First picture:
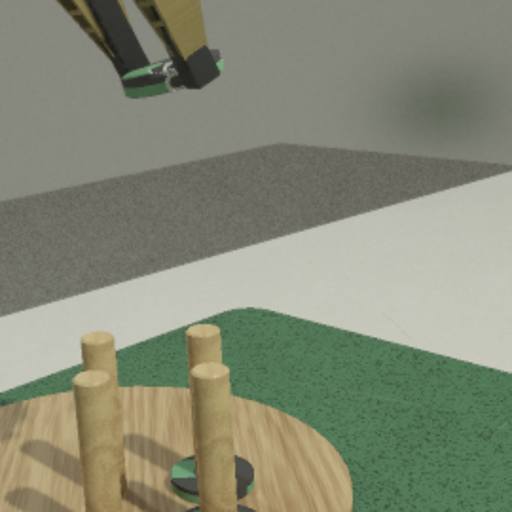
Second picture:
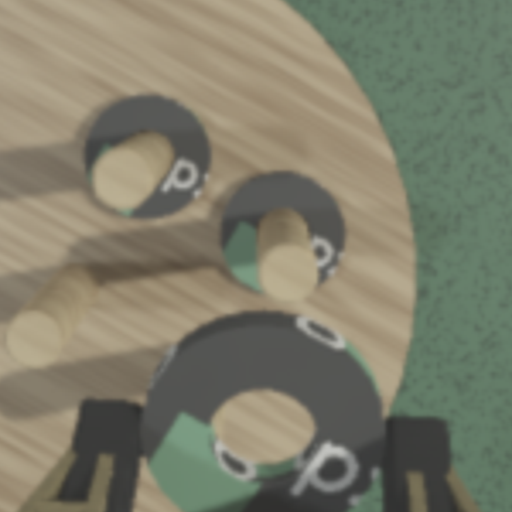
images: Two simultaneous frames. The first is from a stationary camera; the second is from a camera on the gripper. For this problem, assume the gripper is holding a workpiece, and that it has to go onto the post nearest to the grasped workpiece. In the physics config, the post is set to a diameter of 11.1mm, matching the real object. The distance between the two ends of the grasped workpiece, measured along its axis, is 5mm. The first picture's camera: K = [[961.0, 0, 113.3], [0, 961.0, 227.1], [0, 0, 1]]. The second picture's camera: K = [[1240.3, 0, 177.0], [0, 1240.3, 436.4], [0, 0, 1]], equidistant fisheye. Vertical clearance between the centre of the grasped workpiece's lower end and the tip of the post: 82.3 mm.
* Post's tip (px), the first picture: (209, 368)
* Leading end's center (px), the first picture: (174, 81)
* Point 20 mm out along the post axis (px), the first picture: (205, 302)
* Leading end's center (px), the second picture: (264, 418)
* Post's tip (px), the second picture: (287, 274)
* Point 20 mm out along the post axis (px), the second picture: (290, 295)
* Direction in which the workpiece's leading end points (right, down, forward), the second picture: [0.09, -0.50, 0.86]
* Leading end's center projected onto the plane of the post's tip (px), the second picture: (263, 288)
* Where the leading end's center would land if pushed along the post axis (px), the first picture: (193, 366)

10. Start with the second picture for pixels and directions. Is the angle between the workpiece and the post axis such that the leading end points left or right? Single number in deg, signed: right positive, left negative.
+2

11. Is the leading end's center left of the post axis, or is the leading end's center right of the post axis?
Left

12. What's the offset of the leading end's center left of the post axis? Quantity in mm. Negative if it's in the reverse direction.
+4.4

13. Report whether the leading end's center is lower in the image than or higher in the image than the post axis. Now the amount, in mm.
2.6 mm lower

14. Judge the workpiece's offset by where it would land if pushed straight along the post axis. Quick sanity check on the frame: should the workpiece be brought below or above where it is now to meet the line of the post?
Above

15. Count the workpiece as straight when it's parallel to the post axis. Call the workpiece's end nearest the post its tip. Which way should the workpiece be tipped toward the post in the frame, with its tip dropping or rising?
dropping

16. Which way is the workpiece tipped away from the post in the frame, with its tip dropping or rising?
rising

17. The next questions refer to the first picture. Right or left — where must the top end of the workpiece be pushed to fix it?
It must be pushed to the right.
